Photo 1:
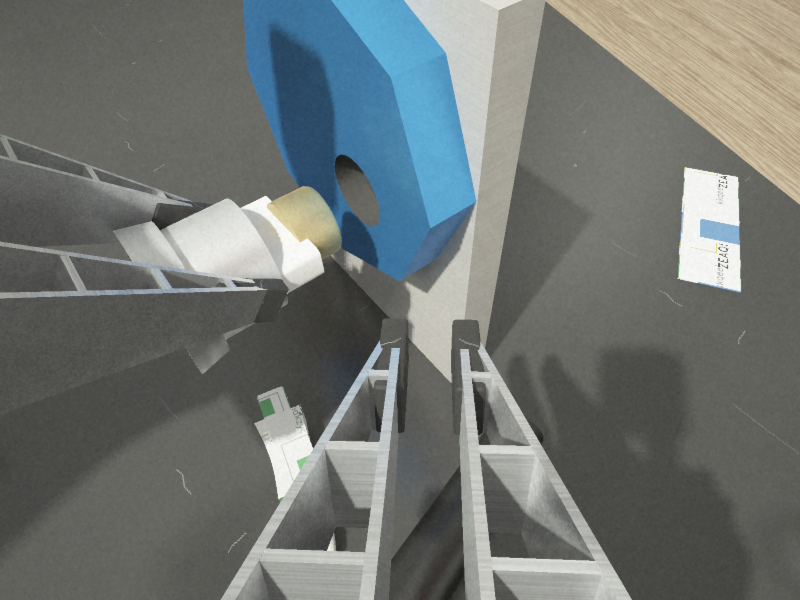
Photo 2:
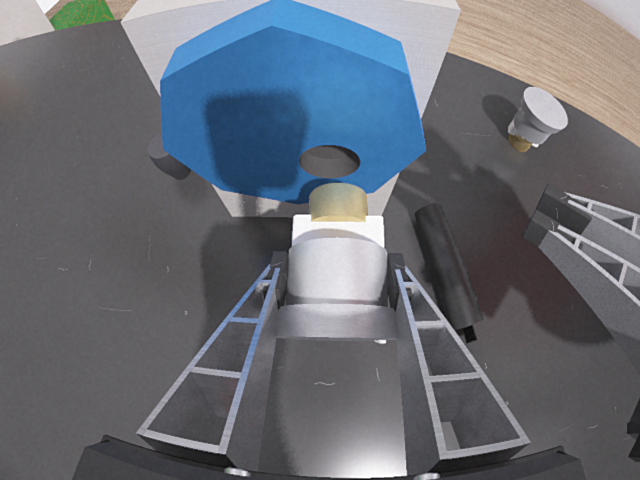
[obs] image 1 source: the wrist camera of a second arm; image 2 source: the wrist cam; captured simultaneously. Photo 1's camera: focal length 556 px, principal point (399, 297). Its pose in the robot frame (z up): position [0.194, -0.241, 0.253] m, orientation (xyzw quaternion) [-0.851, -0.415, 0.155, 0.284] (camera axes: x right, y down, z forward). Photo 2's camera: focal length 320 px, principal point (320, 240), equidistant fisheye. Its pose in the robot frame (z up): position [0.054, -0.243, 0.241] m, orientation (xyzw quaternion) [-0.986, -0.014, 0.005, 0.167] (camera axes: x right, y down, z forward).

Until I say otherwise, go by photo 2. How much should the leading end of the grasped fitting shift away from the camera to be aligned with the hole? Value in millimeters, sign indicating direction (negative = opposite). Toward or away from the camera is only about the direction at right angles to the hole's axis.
0
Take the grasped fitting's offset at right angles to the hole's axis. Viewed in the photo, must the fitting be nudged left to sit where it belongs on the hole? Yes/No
Yes
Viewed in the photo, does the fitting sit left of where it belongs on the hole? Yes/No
No
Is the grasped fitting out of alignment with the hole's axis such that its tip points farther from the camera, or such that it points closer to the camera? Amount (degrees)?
0°
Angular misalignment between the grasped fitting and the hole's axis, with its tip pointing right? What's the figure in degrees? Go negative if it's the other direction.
0
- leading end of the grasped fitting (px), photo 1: (322, 218)
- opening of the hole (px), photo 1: (356, 191)
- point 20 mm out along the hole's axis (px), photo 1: (311, 215)
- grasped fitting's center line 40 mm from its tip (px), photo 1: (221, 271)
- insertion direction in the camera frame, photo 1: [0.79, -0.49, 0.35]
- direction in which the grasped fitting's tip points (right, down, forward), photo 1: [0.79, -0.49, 0.35]
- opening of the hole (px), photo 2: (329, 162)
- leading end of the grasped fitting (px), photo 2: (338, 196)
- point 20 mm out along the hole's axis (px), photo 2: (328, 200)
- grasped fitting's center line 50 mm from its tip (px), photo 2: (336, 309)
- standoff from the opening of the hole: 18 mm
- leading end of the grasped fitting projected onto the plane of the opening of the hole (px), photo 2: (338, 162)
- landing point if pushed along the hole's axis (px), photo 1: (363, 196)
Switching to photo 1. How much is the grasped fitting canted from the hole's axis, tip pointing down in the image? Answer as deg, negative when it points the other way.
0
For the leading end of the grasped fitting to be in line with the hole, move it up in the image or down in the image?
up
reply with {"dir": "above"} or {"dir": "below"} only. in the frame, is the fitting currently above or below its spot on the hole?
{"dir": "below"}
